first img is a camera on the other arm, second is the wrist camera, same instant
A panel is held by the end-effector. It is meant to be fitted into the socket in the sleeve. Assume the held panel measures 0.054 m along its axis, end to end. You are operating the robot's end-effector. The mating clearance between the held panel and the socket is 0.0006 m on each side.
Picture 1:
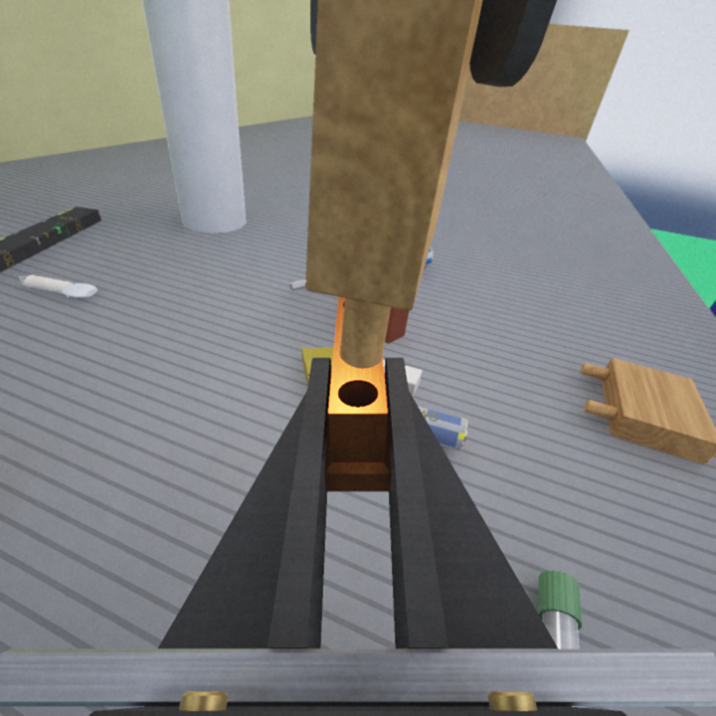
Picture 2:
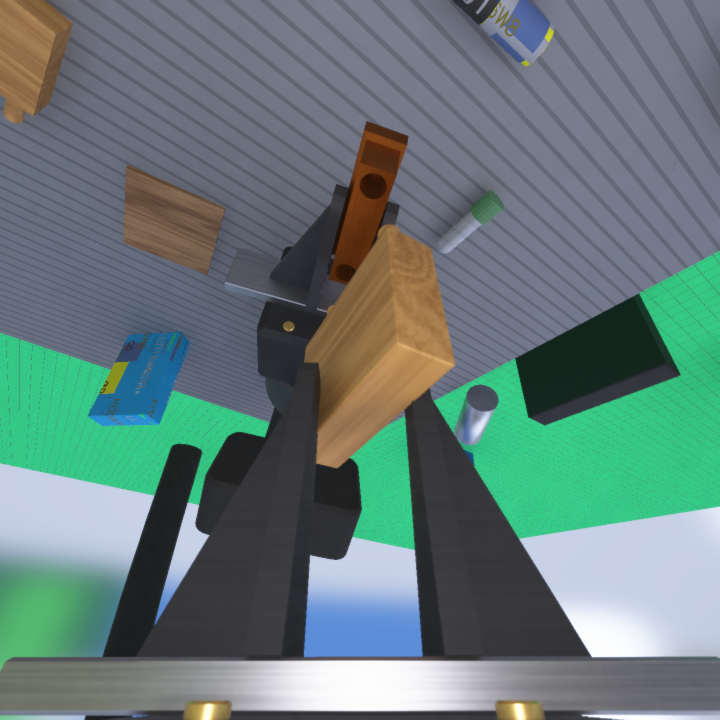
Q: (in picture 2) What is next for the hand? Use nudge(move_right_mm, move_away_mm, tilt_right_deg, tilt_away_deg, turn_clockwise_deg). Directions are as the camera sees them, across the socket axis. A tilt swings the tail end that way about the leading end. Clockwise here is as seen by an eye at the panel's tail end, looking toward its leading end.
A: nudge(-3.6, -7.1, -7, 5, -14)
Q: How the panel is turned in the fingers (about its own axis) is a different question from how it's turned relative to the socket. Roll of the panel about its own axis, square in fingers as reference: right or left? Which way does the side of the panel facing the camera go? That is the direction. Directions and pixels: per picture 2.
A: right
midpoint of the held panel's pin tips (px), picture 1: (379, 316)
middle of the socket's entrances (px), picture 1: (358, 341)
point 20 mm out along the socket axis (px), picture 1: (358, 258)
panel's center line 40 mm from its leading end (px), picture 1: (418, 66)
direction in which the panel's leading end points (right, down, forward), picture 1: [-0.11, 0.85, 0.52]
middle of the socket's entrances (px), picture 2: (357, 234)
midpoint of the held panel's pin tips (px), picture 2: (360, 275)
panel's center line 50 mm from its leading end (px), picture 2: (360, 404)
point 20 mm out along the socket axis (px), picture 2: (348, 275)
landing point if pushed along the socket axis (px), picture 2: (364, 254)
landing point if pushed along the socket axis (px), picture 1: (377, 359)
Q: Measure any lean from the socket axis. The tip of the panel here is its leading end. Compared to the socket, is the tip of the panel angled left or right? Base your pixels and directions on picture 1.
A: Left.
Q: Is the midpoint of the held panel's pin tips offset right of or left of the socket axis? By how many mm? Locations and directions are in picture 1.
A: right, 4 mm
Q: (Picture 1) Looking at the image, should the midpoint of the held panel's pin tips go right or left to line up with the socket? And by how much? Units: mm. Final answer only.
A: left, 4 mm
